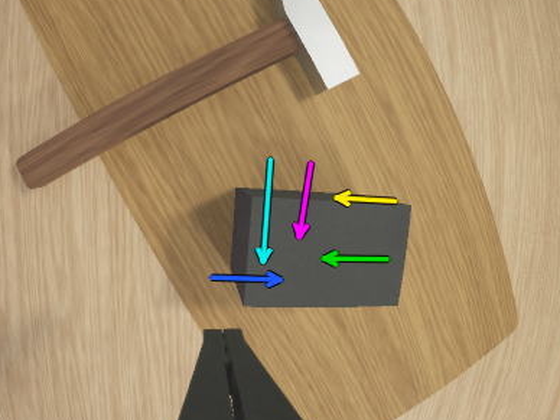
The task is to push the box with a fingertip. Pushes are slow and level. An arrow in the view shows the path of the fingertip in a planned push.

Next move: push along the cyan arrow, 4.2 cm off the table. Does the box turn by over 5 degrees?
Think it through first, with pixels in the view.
The push goes from (270, 159) to (263, 261).
In the view, it goes mostly down.
The center of mass is at (311, 241).
The push's line passes left of the center of mass.
Pushing down, left of the center of mass, turns it counterclockwise.
Answer: Yes.
